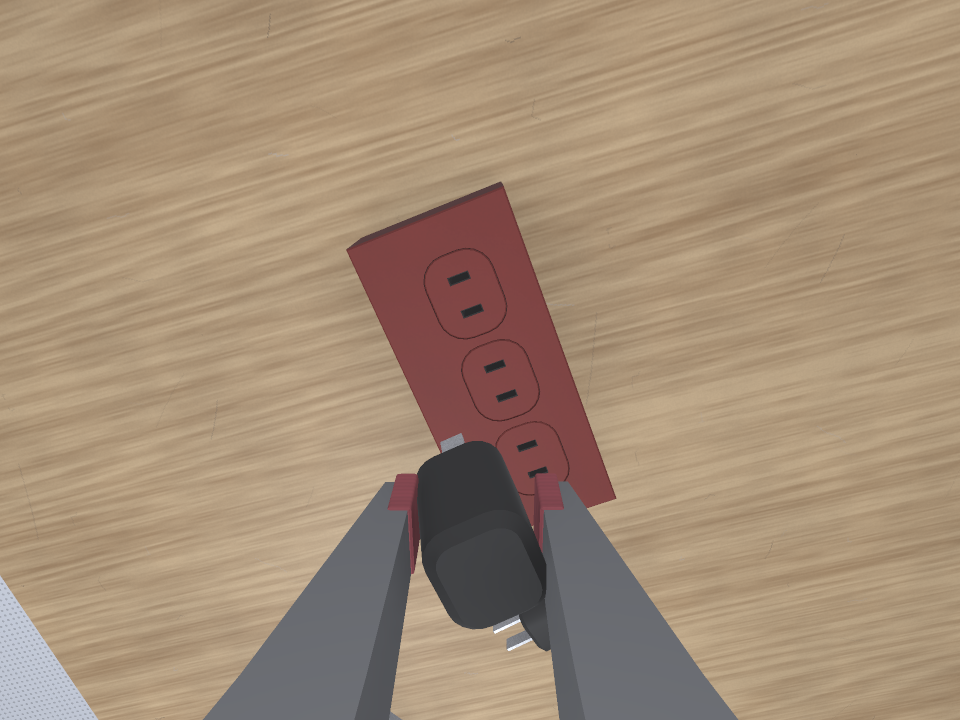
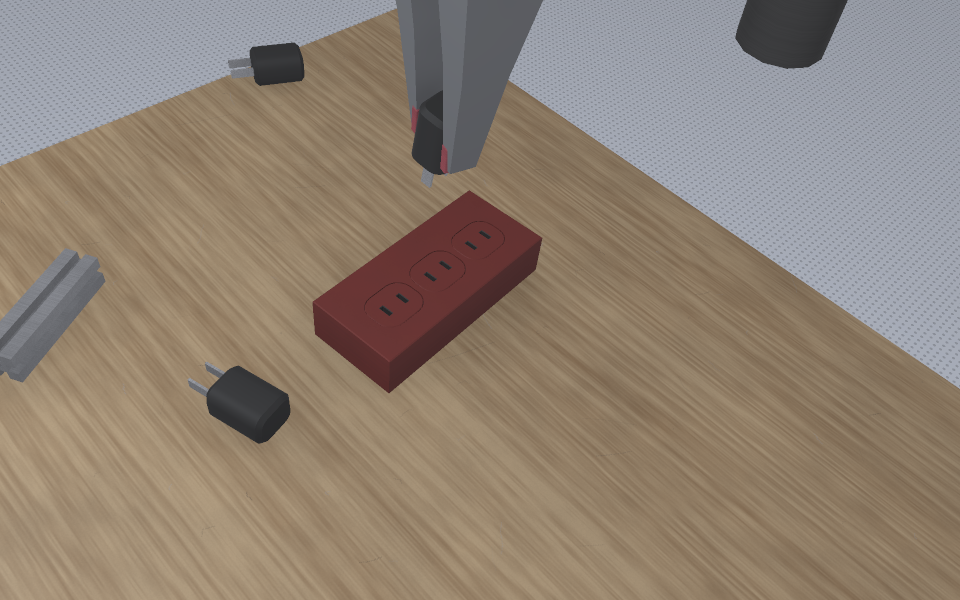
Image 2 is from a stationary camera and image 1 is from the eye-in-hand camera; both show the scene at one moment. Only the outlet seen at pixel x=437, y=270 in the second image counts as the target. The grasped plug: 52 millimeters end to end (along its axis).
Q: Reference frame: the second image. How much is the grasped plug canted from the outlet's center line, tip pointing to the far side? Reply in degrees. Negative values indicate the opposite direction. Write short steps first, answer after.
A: If it were straight, the grasped plug would be seen about 49° from end-on
It's seen about 43° from end-on
Its tail end leans 49 - 43 = 6° to the near side, so its tip points to the far side
So: 6

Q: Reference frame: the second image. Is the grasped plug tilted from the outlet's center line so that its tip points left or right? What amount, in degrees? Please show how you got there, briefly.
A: Tip at x=434, y=178
30 mm back along its center line: x=442, y=138
If it were straight, that would be at x=437, y=132
The difference has a component of 5.8 px right
At about 2.01 px/mm, that's 5.8 / 2.01 = 2.9 mm
Its tail end leans asin(2.9 / 30) = 6° that way, so its tip points left
So: 6° left

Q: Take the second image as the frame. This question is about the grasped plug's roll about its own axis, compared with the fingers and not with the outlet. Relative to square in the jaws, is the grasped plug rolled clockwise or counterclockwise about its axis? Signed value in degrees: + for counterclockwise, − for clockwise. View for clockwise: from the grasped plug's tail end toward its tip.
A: 22

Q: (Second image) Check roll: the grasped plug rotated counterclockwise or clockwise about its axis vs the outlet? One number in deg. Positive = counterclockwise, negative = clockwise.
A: 1

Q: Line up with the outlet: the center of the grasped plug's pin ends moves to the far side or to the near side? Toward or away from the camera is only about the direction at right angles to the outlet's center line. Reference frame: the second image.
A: near side

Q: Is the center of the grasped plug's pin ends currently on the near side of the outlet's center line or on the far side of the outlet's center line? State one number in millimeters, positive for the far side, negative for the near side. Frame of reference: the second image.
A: 11.7
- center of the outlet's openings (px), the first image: x=500, y=381
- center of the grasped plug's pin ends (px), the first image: x=460, y=457
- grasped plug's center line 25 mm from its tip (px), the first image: x=472, y=506
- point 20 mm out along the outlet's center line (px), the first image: x=502, y=403
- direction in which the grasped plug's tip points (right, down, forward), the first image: [-0.15, -0.31, 0.94]
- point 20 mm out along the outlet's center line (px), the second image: x=440, y=246
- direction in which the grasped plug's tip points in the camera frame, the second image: [-0.19, 0.55, 0.81]
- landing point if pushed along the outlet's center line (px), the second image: x=428, y=255
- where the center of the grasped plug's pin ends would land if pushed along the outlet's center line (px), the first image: x=465, y=380

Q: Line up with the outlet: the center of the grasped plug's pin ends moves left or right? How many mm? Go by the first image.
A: 13.1 mm right

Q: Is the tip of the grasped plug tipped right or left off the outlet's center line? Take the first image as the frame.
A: left

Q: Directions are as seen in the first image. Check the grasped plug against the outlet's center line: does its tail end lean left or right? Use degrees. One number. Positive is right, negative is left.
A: 9
